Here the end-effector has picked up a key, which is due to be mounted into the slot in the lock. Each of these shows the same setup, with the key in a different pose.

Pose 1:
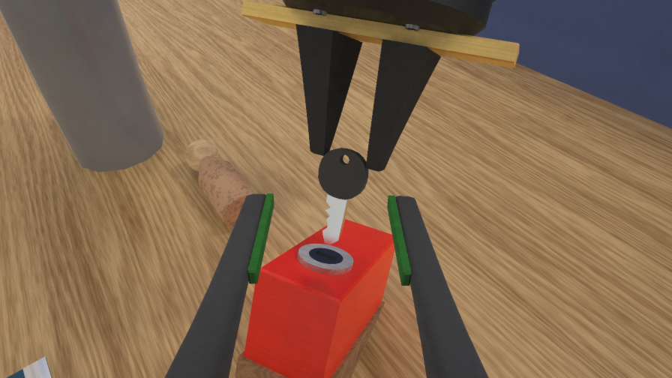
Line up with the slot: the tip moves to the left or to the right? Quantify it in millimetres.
0 mm

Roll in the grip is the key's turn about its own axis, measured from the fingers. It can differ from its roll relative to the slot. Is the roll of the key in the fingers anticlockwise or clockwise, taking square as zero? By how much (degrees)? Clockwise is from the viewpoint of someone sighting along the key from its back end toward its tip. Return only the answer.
0 degrees

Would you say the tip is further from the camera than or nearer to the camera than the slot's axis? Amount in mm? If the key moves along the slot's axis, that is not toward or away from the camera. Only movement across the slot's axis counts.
0 mm

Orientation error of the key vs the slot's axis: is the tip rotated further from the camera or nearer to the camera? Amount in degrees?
0 degrees

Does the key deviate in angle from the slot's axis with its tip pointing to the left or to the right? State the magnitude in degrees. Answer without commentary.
0 degrees

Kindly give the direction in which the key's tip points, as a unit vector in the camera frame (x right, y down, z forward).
[-0.19, 0.94, 0.28]

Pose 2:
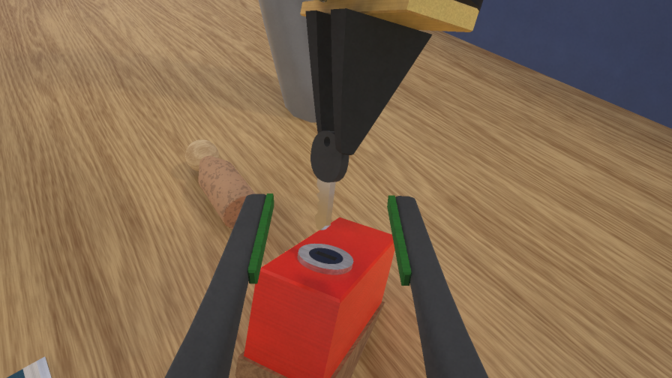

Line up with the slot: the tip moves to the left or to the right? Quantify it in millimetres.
right, 4 mm

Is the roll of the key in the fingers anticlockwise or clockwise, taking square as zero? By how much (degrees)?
anticlockwise, 18 degrees

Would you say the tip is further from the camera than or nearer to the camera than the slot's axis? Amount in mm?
nearer, 1 mm

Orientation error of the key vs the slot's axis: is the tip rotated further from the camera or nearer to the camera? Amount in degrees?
nearer, 2 degrees

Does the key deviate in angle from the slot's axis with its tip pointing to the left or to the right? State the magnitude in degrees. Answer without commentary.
right, 5 degrees

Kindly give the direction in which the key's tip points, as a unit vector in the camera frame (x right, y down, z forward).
[-0.12, 0.96, 0.25]

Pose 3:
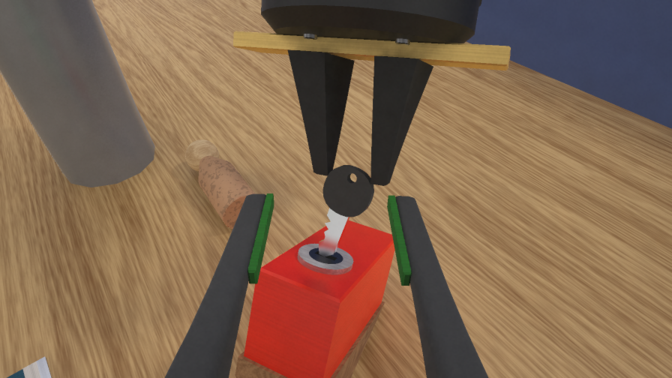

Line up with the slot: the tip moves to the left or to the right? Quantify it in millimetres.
right, 1 mm

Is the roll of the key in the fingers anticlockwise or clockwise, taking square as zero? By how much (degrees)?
0 degrees

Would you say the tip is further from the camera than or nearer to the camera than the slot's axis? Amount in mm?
0 mm

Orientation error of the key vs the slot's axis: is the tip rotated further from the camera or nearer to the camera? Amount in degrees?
further, 3 degrees

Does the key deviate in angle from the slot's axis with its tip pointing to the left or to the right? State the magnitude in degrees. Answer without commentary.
left, 9 degrees

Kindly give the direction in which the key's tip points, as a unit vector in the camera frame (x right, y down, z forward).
[-0.34, 0.88, 0.33]

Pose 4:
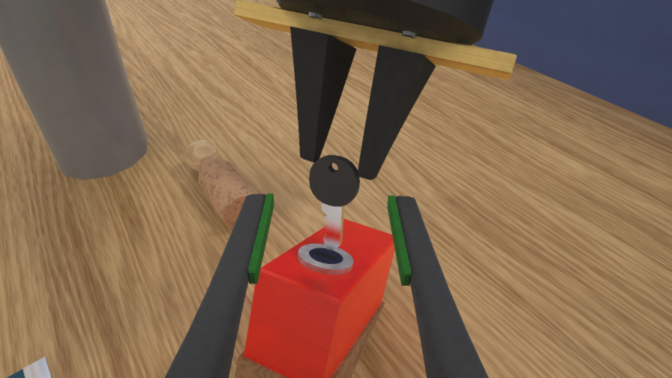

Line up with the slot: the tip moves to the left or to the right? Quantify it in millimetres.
left, 1 mm

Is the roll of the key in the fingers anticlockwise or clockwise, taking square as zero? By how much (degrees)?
anticlockwise, 1 degree

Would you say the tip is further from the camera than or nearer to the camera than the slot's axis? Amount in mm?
0 mm

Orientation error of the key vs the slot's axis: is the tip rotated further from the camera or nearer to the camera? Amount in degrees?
further, 7 degrees

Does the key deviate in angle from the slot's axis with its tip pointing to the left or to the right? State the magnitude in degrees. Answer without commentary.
right, 8 degrees

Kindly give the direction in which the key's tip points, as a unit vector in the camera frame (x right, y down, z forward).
[-0.05, 0.92, 0.38]

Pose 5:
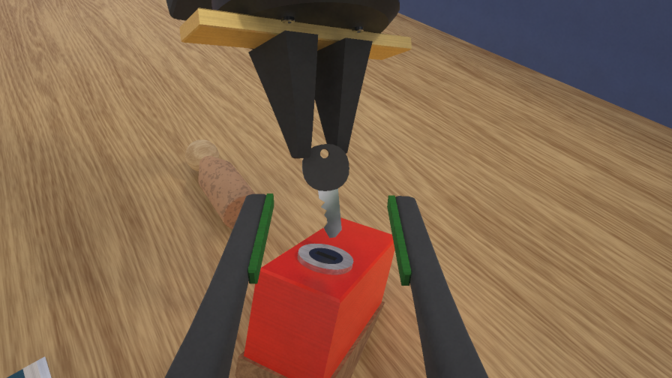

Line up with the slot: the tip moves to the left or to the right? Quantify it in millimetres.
left, 1 mm

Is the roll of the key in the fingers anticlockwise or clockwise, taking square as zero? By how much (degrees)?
clockwise, 28 degrees

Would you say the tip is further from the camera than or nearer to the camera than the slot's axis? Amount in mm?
further, 7 mm

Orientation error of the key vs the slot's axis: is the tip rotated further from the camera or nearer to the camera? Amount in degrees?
nearer, 11 degrees

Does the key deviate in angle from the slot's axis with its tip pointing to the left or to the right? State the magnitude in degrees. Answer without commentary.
right, 17 degrees

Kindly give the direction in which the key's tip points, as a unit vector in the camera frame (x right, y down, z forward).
[0.09, 0.99, 0.08]
